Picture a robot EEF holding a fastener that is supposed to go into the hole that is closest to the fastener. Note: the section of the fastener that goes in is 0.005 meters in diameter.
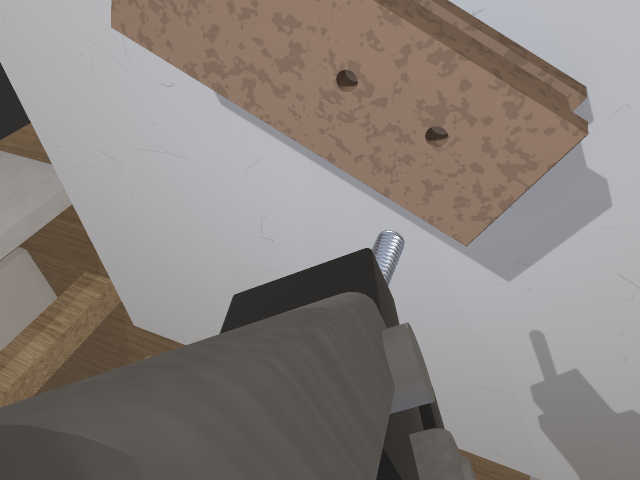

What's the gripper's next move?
It's lined up and straight, so guide it straight in.
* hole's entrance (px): (436, 136)
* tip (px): (391, 240)
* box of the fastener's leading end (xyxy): [378, 229, 404, 250]
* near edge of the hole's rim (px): (440, 127)
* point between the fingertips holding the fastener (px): (341, 347)
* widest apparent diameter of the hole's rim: 23 px
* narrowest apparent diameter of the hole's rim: 20 px
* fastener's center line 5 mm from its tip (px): (383, 259)
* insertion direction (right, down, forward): [0.38, -0.64, 0.67]
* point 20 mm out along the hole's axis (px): (416, 184)
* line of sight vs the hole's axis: 30°
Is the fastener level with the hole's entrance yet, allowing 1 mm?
no
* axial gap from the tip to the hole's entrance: 0.0378 m
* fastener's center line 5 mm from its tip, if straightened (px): (383, 259)
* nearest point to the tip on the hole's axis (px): (391, 240)
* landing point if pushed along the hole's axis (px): (436, 136)
